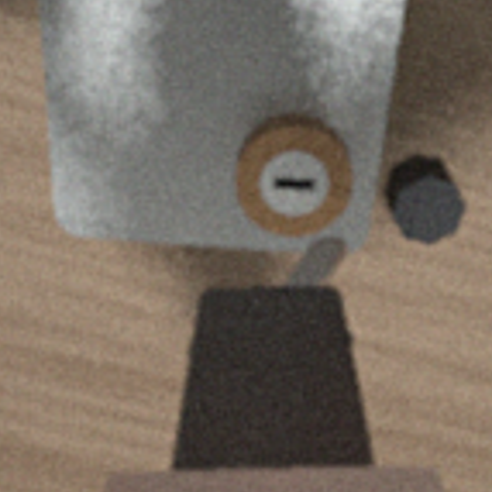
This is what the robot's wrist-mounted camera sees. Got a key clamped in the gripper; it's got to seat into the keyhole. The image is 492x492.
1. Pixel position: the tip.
(335, 242)

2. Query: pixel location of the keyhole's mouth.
(294, 184)

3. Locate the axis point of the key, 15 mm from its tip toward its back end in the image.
(317, 273)

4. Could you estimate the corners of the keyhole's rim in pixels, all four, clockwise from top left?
(274, 176), (315, 179), (313, 191), (273, 188)

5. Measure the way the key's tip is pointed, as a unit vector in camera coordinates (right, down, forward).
[0.28, -0.43, 0.86]

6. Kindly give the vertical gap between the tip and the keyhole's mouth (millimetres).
10.9 mm

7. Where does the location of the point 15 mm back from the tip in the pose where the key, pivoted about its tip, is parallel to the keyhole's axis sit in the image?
(341, 279)

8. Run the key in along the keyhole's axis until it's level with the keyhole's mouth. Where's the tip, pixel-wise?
(332, 219)

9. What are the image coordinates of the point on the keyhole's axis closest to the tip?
(295, 205)

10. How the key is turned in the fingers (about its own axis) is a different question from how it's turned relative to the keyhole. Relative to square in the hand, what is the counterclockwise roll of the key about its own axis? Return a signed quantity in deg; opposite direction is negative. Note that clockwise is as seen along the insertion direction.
0.2

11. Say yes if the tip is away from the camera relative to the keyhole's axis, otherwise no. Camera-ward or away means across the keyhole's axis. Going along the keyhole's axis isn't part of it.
yes

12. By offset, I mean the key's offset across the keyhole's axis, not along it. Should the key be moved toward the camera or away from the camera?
toward the camera

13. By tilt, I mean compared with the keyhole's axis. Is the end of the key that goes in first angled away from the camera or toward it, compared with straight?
away

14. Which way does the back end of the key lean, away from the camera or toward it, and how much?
Toward the camera, 5.9 degrees.

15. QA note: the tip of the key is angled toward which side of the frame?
Right

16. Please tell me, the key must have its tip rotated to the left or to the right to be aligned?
To the left.
